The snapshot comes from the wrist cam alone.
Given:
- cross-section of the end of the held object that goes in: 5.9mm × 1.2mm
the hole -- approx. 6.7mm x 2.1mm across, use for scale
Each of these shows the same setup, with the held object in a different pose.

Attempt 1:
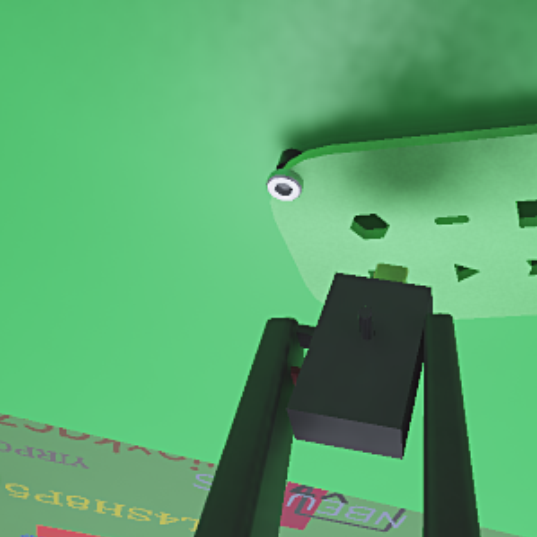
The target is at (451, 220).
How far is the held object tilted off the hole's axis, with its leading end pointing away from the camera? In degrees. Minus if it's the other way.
-1
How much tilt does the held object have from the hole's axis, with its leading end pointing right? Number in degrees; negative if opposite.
7
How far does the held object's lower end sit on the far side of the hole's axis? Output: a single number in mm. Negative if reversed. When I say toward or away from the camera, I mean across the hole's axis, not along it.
2
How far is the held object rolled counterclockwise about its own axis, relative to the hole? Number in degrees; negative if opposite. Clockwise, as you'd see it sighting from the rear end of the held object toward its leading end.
-11
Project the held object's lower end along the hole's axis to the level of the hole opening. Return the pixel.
(398, 223)
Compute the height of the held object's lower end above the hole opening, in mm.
10 mm

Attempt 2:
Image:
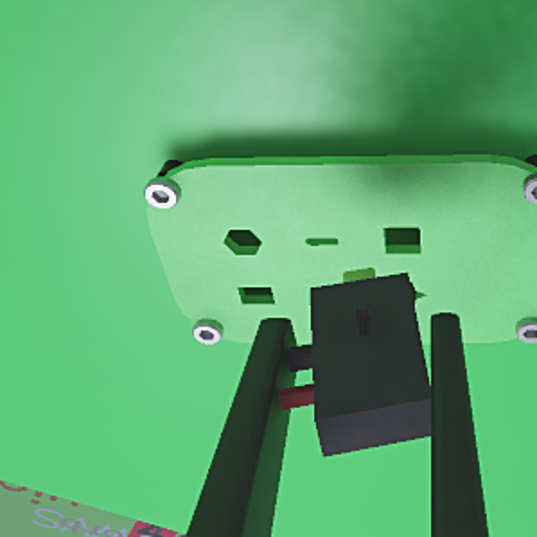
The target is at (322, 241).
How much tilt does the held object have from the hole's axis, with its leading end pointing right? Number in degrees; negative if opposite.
-11
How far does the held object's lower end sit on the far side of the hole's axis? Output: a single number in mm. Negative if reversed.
-7
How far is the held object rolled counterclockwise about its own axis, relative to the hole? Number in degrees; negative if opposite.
0
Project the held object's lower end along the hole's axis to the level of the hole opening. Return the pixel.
(366, 224)
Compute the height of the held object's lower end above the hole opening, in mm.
12 mm

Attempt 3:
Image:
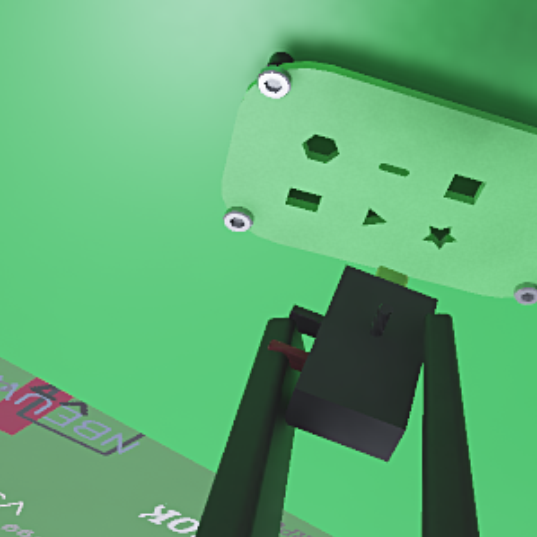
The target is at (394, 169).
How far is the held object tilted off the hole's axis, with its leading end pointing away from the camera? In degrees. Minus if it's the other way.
3
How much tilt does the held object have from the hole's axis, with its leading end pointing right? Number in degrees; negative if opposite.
10
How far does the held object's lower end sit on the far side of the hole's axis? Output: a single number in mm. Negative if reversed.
0
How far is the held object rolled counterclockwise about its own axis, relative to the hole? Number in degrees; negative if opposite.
2
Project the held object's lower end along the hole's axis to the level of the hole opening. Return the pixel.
(402, 172)
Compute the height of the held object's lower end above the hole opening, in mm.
27 mm

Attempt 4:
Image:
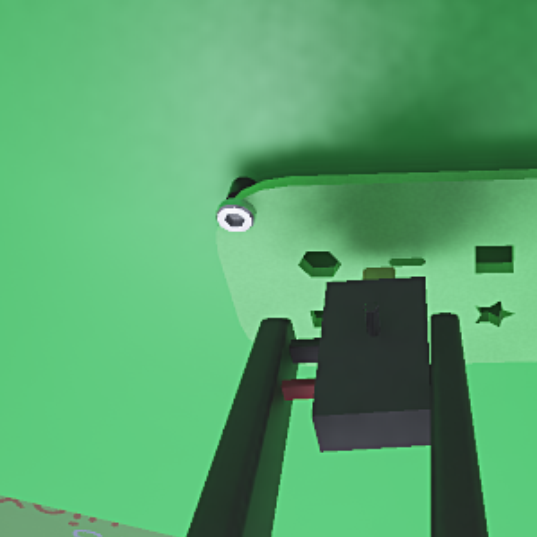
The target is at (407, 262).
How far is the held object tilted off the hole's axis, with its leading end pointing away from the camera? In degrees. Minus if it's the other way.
0
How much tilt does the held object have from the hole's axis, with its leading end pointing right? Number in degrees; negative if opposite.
-2
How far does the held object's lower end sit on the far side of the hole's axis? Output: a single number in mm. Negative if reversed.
0
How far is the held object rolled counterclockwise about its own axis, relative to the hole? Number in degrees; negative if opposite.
0
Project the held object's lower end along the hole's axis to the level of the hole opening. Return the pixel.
(379, 259)
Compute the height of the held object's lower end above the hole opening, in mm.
2 mm

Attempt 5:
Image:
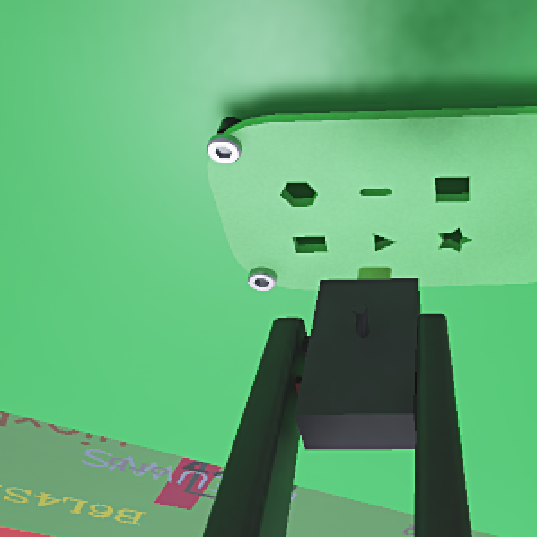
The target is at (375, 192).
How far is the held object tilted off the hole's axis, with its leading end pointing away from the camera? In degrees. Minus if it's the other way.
1
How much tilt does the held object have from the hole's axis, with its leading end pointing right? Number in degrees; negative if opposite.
1
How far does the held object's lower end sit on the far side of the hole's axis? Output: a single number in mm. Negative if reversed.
-3
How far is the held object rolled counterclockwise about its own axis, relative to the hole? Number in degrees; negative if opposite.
0
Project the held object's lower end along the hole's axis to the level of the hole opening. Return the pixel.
(381, 182)
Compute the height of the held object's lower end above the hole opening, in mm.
23 mm

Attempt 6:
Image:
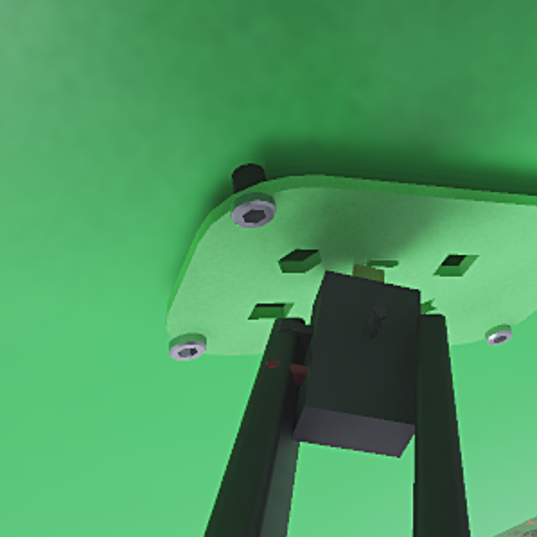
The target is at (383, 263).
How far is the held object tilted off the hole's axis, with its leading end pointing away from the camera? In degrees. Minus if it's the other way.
12
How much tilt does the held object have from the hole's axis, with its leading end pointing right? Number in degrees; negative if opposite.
15
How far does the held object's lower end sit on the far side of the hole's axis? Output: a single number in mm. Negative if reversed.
-2
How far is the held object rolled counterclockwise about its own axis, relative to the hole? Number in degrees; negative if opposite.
8
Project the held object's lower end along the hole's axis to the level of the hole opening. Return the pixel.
(367, 263)
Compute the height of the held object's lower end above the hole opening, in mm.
1 mm

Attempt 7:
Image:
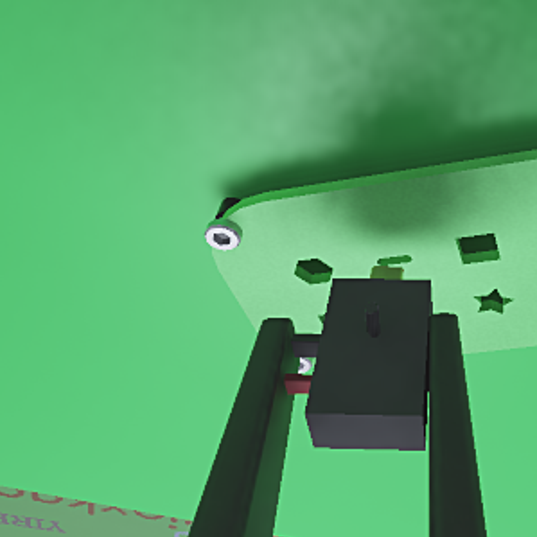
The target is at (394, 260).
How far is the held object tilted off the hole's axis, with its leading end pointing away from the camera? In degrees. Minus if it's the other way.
0
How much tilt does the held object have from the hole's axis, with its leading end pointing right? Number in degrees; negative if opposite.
1
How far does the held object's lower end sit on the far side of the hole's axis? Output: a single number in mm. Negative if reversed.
-3
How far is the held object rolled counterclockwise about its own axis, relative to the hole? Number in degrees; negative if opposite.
-11
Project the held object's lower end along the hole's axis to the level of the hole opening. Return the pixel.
(389, 248)
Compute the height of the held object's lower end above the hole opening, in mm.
5 mm

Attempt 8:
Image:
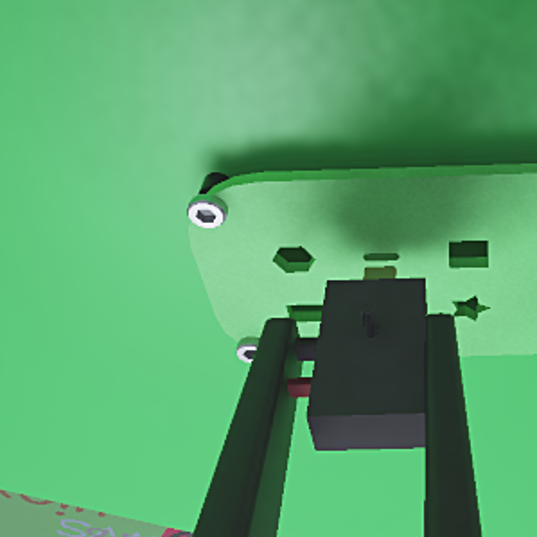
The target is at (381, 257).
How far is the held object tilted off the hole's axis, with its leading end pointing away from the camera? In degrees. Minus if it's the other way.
0
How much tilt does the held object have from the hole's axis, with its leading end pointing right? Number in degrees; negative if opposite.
0
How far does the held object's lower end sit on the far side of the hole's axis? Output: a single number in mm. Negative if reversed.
0
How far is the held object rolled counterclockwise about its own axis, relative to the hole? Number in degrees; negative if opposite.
0
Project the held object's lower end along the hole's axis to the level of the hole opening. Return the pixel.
(381, 257)
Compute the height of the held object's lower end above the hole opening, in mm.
3 mm
